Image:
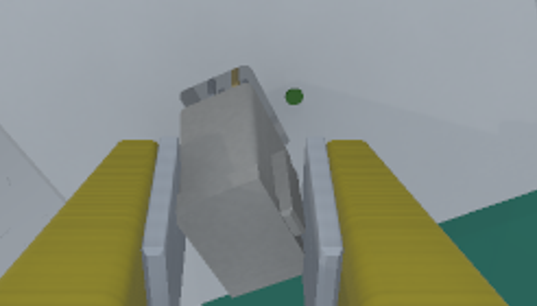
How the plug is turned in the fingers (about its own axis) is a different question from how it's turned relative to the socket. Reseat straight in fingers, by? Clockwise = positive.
+25°

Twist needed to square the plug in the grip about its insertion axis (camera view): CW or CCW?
CW

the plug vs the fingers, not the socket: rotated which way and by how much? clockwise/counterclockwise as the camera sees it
counterclockwise, 25°
